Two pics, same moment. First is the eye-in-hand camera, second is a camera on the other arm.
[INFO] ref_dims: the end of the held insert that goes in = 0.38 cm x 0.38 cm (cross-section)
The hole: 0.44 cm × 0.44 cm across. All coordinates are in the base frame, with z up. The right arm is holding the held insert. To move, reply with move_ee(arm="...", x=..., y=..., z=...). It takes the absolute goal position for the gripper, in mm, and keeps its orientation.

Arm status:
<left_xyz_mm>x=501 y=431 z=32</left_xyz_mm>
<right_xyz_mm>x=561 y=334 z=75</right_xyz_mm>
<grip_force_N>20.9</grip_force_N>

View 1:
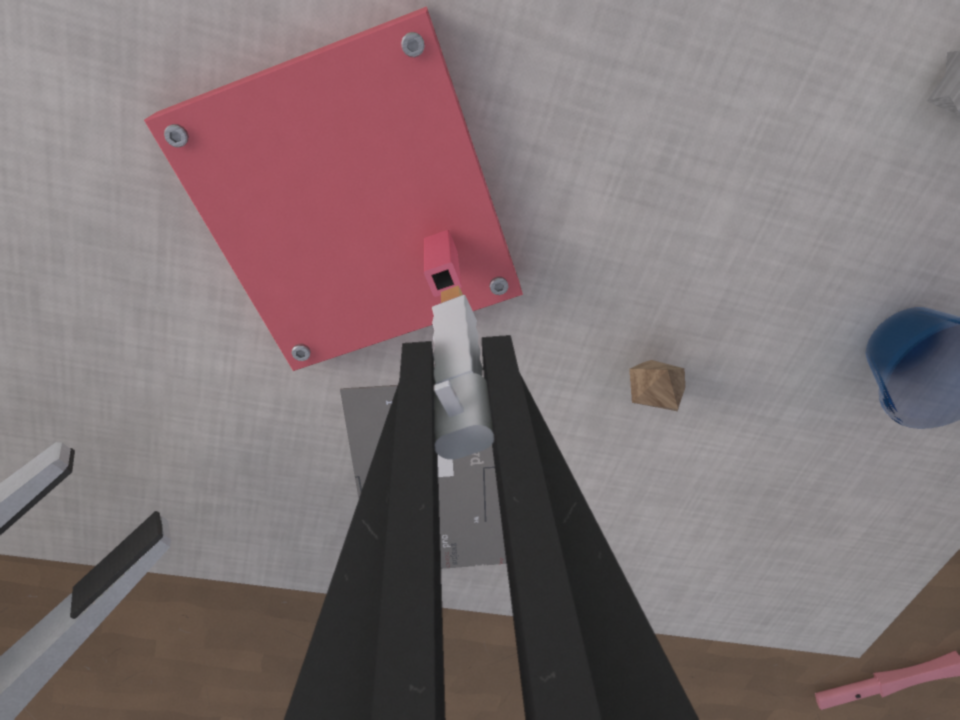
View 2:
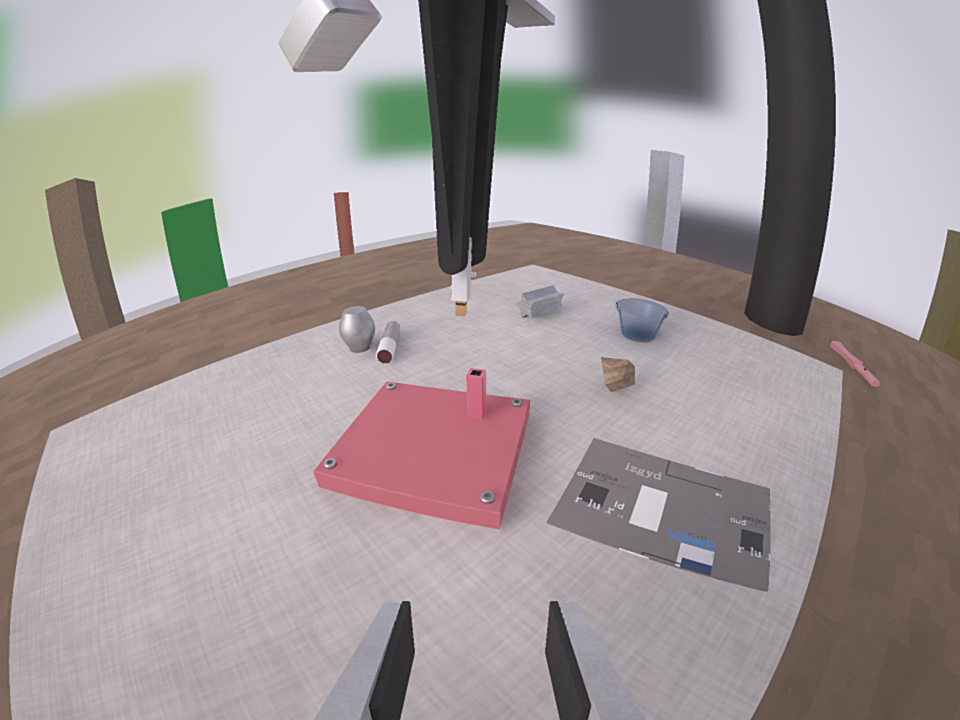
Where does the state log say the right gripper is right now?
x=561 y=334 z=75

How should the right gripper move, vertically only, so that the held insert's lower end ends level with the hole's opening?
move_ee(arm="right", x=561, y=334, z=51)
